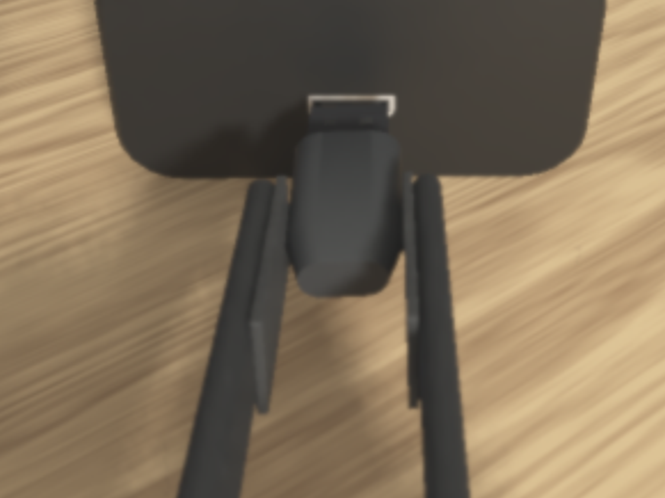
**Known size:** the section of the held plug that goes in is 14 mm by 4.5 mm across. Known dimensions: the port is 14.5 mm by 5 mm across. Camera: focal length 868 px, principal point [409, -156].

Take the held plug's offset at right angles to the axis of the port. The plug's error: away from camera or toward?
Toward the camera.
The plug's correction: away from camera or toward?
Away from the camera.
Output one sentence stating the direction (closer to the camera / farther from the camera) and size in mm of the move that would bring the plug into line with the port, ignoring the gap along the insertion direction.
Move it 3.2 mm farther from the camera.
